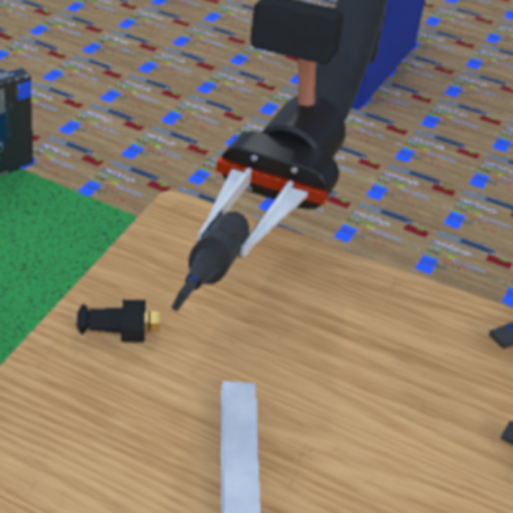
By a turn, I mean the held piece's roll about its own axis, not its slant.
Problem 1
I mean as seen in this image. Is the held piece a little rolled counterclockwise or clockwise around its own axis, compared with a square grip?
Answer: Clockwise

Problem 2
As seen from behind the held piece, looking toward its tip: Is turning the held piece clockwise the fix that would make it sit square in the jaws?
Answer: Yes

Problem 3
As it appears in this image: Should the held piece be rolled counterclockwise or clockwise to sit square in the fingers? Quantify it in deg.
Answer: Counterclockwise, 16°
